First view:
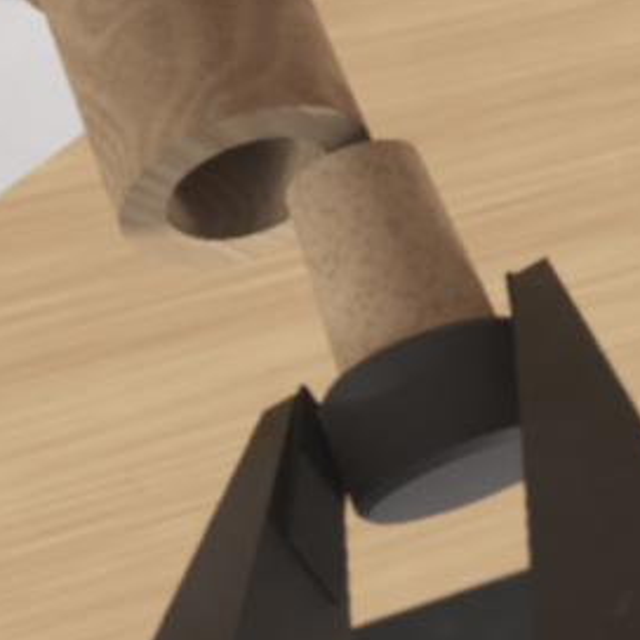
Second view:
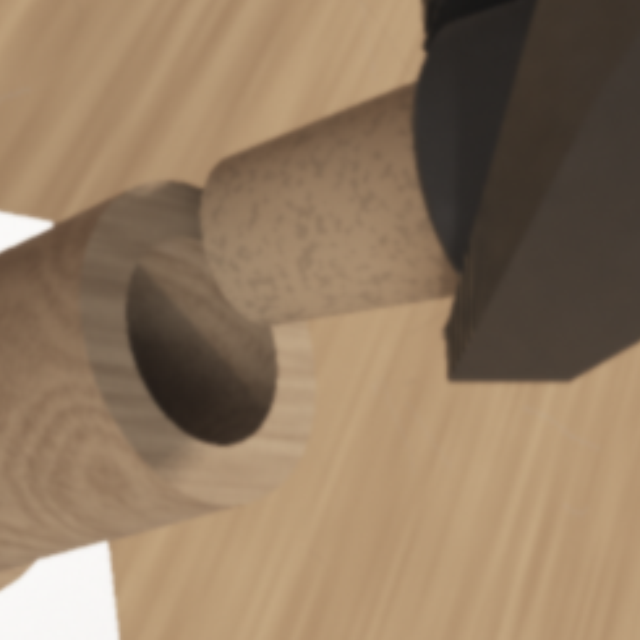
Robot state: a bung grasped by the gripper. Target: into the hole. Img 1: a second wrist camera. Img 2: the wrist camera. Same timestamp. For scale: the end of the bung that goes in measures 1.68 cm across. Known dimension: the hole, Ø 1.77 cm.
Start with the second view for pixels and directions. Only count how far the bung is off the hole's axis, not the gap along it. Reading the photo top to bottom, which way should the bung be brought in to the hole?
Toward the bottom

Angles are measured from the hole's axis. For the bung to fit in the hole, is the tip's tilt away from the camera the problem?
No

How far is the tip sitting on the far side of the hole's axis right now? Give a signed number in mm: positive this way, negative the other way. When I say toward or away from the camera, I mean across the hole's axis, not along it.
8.4

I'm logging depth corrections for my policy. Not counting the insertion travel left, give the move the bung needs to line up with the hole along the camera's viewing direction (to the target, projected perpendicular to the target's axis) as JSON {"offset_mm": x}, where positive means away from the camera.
{"offset_mm": -8.4}
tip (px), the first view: (352, 176)
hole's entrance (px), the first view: (250, 190)
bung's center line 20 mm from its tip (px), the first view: (419, 348)
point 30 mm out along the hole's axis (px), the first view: (349, 443)
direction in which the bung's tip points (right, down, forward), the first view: [-0.36, -0.90, 0.25]
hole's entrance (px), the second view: (204, 340)
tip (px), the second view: (254, 240)
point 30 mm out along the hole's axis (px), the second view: (515, 225)
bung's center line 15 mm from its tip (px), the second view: (409, 196)
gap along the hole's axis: 1.9 mm
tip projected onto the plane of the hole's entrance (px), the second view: (237, 247)
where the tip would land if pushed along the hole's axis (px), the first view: (346, 161)
